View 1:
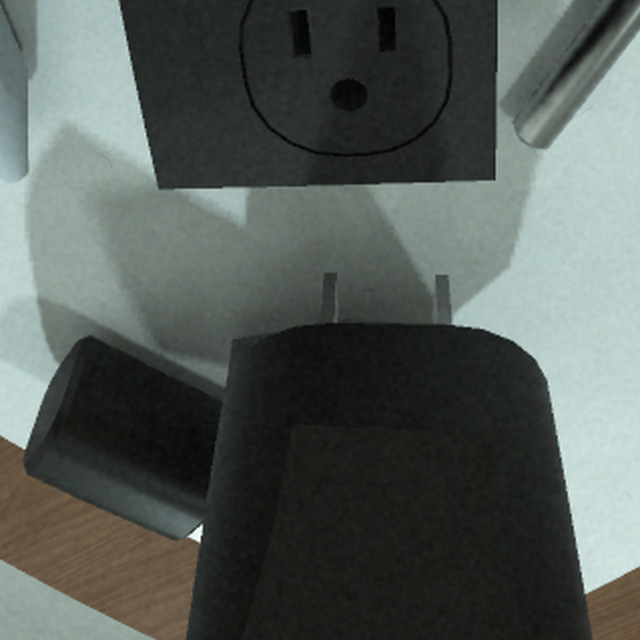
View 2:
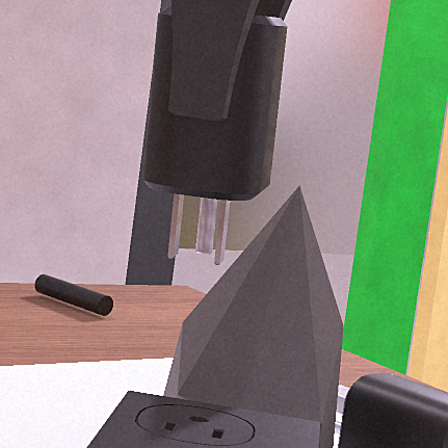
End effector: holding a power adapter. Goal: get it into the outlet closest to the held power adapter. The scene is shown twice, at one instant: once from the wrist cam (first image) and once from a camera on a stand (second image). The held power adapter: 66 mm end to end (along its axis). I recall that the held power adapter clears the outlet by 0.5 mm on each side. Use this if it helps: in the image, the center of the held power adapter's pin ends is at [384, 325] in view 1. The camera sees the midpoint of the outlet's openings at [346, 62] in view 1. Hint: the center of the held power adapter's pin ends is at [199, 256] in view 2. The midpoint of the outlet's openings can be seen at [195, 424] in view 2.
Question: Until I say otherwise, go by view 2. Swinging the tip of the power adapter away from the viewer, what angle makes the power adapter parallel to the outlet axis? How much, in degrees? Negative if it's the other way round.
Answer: -3

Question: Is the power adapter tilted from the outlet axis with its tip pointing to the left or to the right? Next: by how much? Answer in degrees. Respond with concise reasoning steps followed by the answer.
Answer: Tip at [199, 256]
30 mm back along its center line: [210, 147]
If it were straight, that would be at [214, 147]
The difference has a component of 3.0 px to the left
At about 3.7 px/mm, that's 3.0 / 3.7 = 0.8 mm
Its rear end leans asin(0.8 / 30) = 2° that way, so its tip points to the right
Answer: Right, 2°

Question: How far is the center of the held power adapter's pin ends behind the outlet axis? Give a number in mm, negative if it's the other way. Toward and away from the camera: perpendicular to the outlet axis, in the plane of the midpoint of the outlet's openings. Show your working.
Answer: View 2: tip at [199, 256], outlet at [195, 424]
View 1: tip at [384, 325], outlet at [346, 62]
Let g be the gap along the axis, d the offset away from view 2's camera, and s the offset to the right in view 2
s ≈ -4.9 mm
In view 2 it looks 44.6 mm out along the axis: 0.96 g + 0.28 d = 44.6
In view 1 it looks 30.5 mm out along the axis: 0.49 g + 0.84 d + 0.23 s = 30.5
Solving: g = 42.8 mm, d = 12.7 mm
Answer: 12.7

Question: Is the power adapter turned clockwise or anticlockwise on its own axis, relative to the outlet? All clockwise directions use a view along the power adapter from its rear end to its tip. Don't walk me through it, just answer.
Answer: Clockwise

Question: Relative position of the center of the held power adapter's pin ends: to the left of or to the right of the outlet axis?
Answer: Left

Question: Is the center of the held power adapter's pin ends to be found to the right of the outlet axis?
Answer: No

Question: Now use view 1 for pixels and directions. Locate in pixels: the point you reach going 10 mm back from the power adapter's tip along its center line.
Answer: [385, 384]

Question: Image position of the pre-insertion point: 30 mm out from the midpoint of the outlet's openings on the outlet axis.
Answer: [332, 183]

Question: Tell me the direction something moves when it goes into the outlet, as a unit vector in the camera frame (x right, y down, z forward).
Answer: [-0.01, -0.54, 0.84]

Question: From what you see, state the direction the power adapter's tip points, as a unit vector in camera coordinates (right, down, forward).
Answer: [-0.03, -0.50, 0.87]

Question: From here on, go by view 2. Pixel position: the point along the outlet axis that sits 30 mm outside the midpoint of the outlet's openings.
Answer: [210, 313]

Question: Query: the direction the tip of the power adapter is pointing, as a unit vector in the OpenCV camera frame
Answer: [-0.10, 0.99, 0.13]

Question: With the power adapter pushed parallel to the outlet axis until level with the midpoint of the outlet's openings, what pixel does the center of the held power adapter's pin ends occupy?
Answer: [179, 408]

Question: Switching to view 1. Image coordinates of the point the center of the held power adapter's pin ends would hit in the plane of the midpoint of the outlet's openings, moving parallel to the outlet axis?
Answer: [390, 128]

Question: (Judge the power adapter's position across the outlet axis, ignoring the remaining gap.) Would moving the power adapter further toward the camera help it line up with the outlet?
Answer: Yes
